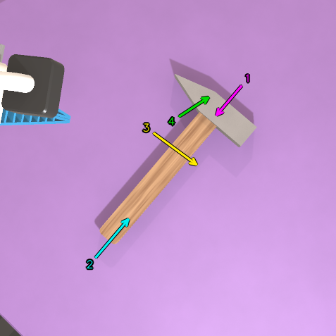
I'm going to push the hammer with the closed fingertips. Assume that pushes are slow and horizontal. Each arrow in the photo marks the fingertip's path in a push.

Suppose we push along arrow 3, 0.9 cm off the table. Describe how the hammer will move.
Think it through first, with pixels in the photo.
The push goes from (154, 133) to (196, 164).
In the photo, it goes mostly right.
The center of mass is at (212, 118).
The push's line passes below the center of mass.
Pushing right, below the center of mass, turns it counterclockwise.
Answer: It slides, and turns counterclockwise by about 35° (seen from above).
